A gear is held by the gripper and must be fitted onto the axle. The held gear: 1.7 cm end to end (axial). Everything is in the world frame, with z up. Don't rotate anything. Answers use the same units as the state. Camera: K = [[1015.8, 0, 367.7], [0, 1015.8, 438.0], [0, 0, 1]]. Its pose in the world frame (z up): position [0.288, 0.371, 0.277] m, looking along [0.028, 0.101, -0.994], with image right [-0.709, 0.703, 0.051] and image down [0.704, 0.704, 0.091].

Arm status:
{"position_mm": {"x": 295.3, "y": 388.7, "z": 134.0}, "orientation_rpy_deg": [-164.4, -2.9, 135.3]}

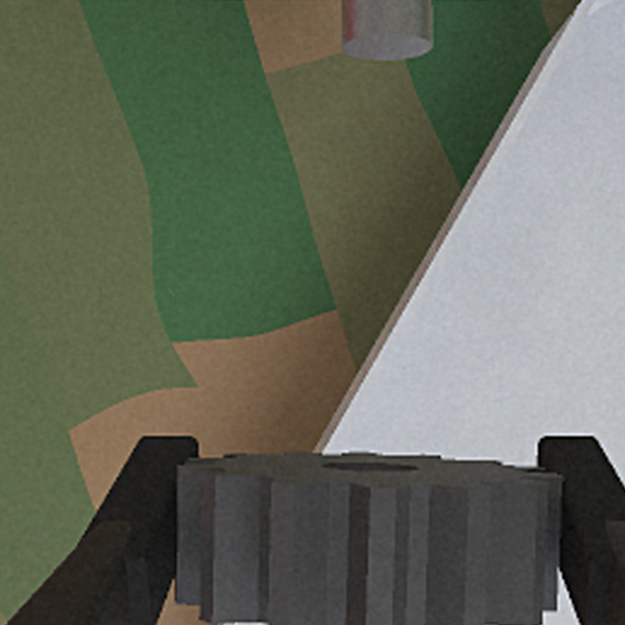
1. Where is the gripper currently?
{"x": 295.3, "y": 388.7, "z": 134.0}
